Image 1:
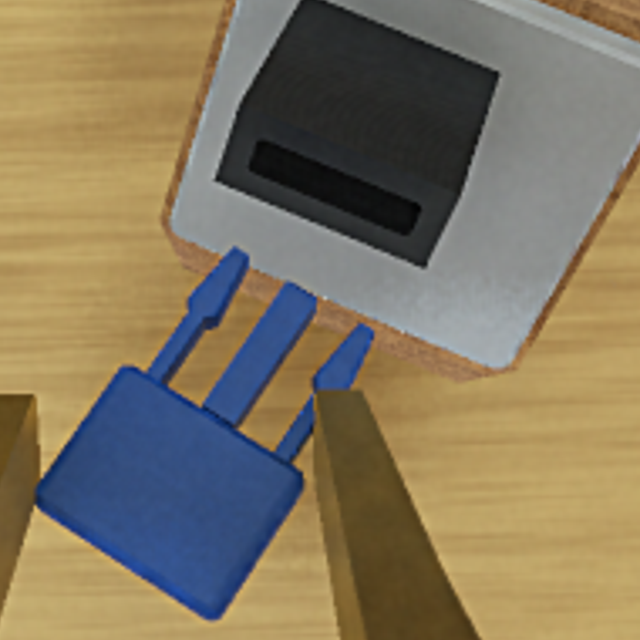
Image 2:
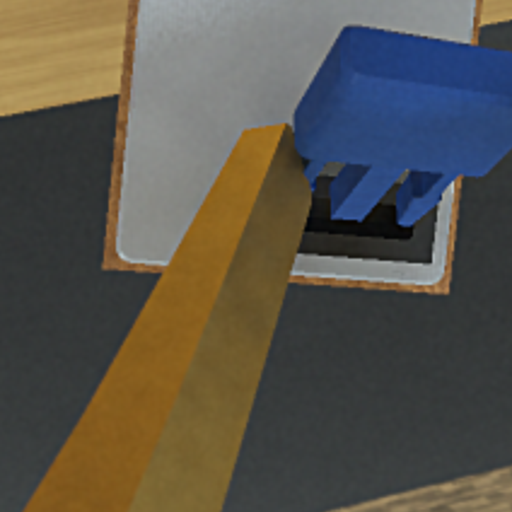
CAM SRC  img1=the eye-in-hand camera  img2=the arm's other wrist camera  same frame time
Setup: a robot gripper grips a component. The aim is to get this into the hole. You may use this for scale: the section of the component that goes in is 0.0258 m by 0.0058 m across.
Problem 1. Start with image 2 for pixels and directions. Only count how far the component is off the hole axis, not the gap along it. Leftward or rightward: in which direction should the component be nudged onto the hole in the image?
Rightward
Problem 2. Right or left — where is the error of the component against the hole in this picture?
Left
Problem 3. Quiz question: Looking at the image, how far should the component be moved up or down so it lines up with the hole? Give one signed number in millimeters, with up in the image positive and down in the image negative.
-4.8 mm
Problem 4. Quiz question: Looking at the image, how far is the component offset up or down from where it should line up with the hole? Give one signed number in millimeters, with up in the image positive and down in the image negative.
+4.8 mm
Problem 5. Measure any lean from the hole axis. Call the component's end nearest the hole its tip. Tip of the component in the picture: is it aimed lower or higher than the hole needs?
lower
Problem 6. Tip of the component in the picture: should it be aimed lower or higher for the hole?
higher
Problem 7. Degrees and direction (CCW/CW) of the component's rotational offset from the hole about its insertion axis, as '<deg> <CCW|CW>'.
2.3 CCW
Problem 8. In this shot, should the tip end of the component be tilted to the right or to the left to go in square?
It should be tilted to the right.
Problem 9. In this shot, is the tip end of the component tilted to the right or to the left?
It's tilted to the left.
